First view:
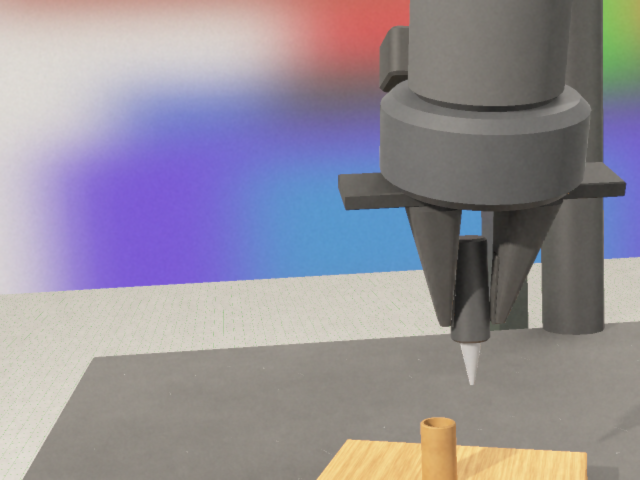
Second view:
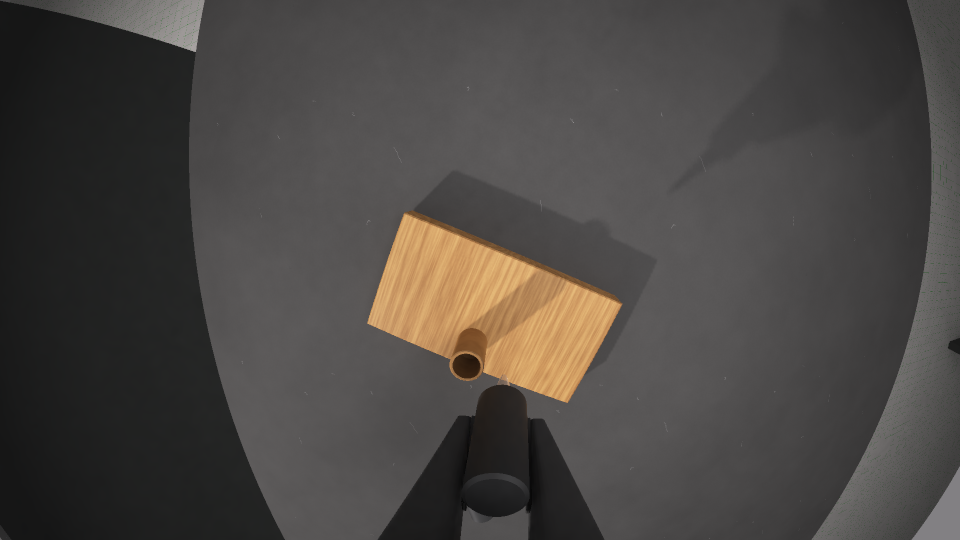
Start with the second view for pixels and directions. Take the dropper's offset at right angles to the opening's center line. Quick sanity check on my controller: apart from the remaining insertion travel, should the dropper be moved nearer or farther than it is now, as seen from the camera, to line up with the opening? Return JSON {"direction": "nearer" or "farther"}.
{"direction": "farther"}
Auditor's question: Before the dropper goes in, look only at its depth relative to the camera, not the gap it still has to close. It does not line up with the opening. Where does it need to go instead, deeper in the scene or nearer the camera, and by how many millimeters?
Deeper in the scene, 5 mm
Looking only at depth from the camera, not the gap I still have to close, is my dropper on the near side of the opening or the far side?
It's on the near side.
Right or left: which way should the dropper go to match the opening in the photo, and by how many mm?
Left, 15 mm
